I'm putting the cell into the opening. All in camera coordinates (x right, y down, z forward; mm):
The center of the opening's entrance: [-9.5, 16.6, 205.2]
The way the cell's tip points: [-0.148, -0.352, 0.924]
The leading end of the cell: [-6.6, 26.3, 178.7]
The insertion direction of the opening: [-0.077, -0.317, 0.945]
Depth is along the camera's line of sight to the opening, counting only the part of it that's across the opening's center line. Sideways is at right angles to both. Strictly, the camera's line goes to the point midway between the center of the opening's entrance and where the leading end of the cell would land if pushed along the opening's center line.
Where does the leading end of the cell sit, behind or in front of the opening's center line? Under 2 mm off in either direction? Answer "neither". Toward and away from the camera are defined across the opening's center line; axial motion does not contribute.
neither
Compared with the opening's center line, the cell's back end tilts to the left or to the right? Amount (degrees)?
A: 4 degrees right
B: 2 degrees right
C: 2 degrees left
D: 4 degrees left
A
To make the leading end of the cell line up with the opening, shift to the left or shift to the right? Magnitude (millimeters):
Left, 0.7 mm
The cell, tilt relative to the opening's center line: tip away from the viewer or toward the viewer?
Toward
